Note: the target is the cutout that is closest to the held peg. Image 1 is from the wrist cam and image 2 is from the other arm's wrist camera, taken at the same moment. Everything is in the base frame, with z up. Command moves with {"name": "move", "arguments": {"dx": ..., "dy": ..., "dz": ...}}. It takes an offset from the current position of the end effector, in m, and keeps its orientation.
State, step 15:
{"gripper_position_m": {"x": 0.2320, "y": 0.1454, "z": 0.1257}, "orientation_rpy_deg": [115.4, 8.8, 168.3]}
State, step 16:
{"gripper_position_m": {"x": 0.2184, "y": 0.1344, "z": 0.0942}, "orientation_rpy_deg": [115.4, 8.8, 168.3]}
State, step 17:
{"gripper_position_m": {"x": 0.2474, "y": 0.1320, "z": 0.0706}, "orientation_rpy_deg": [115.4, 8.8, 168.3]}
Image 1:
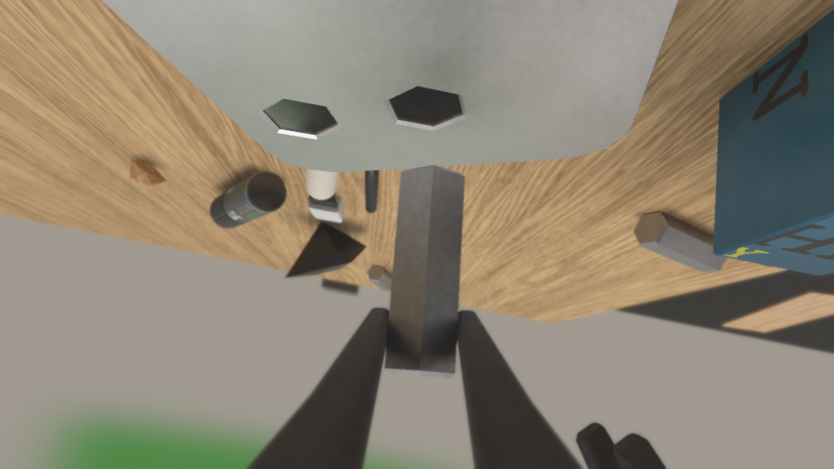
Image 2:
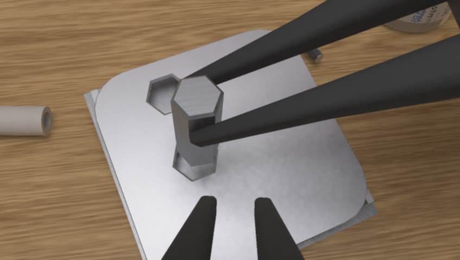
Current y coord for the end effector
0.1320 m
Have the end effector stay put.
{"name": "move", "arguments": {"dx": 0.0000, "dy": 0.0000, "dz": 0.0000}}
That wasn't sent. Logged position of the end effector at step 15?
{"x": 0.2320, "y": 0.1454, "z": 0.1257}
